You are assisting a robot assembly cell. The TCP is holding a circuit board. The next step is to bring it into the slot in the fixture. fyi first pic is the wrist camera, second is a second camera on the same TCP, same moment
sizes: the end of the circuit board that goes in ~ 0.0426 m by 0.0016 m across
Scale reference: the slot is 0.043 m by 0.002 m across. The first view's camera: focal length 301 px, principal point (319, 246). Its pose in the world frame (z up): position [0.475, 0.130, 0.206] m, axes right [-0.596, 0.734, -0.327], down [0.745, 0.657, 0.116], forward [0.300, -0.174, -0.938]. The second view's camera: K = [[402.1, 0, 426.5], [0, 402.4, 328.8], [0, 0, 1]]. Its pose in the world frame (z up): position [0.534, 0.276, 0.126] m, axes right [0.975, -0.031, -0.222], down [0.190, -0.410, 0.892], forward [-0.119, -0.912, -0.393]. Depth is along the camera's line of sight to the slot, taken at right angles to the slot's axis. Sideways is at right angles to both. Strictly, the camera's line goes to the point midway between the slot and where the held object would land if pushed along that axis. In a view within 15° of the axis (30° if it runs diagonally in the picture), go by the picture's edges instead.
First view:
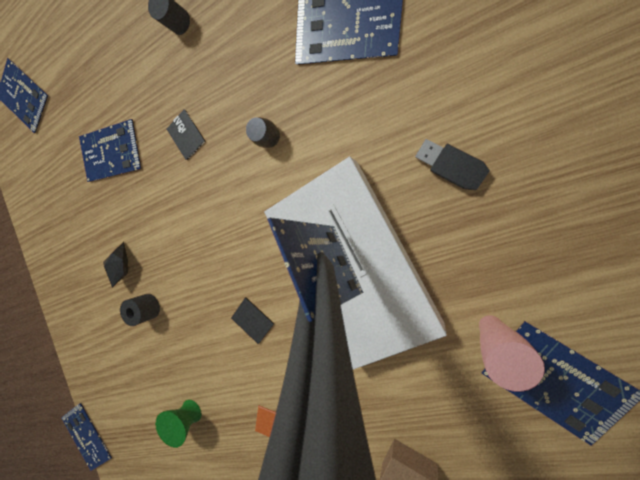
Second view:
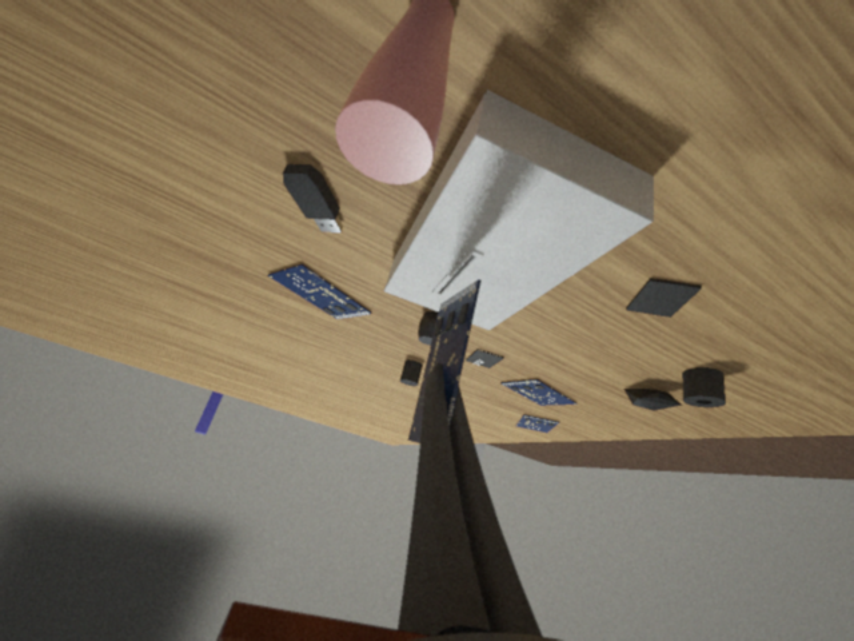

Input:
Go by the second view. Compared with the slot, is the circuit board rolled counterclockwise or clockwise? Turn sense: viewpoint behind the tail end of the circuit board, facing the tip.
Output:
clockwise

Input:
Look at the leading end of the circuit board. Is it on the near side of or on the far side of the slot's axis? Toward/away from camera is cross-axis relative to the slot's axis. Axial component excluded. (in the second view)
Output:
near side

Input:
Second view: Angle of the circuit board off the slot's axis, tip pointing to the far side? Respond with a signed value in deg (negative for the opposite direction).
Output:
-8

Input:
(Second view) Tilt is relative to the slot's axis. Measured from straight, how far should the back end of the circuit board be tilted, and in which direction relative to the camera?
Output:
8°, toward the camera

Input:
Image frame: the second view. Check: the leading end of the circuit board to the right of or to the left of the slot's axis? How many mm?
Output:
3.6 mm right

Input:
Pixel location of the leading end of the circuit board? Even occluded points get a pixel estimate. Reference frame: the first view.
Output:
(347, 259)

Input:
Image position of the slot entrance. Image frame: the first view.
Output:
(346, 240)

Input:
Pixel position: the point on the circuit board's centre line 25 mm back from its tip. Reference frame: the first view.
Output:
(331, 261)

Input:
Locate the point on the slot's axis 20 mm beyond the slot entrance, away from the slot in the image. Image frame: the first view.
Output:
(337, 244)

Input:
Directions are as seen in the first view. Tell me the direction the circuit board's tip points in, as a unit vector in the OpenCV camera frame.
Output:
[0.41, -0.01, 0.91]

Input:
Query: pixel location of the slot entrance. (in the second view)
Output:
(454, 276)

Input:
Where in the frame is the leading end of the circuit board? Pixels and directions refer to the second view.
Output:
(459, 292)

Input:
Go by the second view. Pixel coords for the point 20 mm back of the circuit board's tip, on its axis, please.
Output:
(449, 334)

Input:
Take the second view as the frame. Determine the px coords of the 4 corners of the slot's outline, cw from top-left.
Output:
(471, 255), (475, 256), (441, 294), (437, 293)

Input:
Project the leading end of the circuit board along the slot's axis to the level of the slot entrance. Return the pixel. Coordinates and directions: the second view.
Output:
(464, 267)

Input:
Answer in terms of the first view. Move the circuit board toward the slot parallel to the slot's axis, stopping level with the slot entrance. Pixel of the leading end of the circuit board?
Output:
(353, 255)

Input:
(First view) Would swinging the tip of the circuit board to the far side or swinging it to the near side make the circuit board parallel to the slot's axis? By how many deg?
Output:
2° to the far side

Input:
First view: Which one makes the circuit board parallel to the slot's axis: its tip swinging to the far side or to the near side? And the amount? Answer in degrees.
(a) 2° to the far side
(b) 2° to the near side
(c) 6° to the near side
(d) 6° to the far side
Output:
a
